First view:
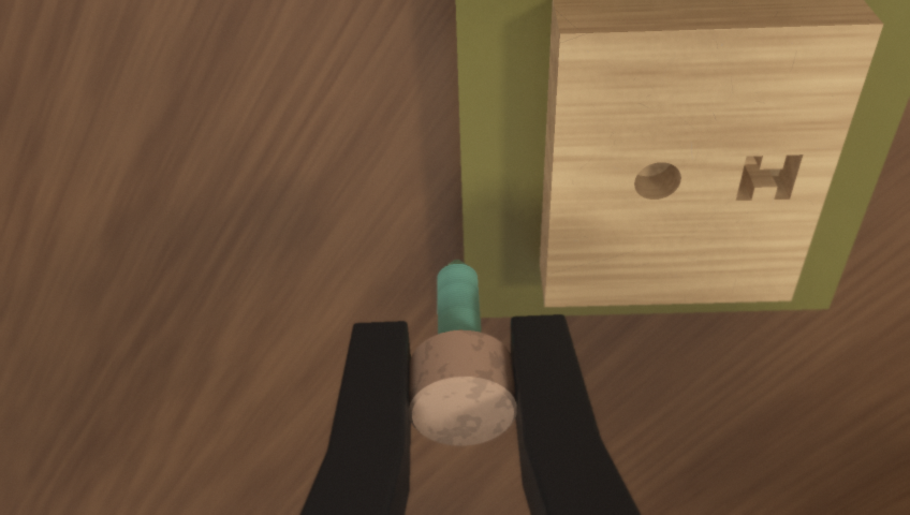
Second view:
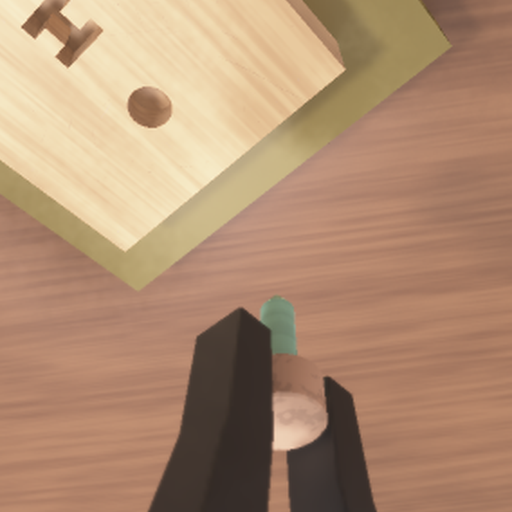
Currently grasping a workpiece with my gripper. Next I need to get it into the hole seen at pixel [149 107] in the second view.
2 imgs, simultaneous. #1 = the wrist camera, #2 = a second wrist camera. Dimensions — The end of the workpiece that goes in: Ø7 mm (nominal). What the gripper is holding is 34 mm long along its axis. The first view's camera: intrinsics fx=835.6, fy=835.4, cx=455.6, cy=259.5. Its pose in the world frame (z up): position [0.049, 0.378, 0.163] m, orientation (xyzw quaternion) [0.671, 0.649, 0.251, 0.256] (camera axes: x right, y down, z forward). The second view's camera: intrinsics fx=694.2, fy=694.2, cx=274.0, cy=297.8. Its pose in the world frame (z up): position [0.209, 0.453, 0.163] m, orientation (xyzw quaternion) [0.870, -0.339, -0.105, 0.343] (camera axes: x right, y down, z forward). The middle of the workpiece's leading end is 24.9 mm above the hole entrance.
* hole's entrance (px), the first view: (657, 181)
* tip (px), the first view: (456, 262)
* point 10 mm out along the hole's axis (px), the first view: (667, 212)
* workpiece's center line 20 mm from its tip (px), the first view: (460, 346)
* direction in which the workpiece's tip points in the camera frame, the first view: [-0.03, -0.66, 0.75]
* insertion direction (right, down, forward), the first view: [0.00, -0.67, 0.74]
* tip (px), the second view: (276, 297)
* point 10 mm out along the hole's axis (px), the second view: (145, 131)
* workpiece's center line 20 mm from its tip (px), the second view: (279, 367)
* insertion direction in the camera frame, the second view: [-0.05, -0.67, 0.74]
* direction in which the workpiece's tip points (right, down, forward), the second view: [-0.03, -0.66, 0.75]
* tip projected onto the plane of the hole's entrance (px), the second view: (271, 227)
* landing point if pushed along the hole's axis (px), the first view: (456, 178)
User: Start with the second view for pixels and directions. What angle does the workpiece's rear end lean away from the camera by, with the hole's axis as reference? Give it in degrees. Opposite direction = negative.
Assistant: 0
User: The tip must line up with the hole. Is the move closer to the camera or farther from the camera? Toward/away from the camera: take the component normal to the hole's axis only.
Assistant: closer
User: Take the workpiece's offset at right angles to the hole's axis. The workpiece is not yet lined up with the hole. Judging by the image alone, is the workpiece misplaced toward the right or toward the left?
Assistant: Toward the right
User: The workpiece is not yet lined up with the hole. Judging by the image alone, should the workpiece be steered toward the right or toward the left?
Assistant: Toward the left
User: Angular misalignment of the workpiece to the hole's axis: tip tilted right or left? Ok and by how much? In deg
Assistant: 1° right
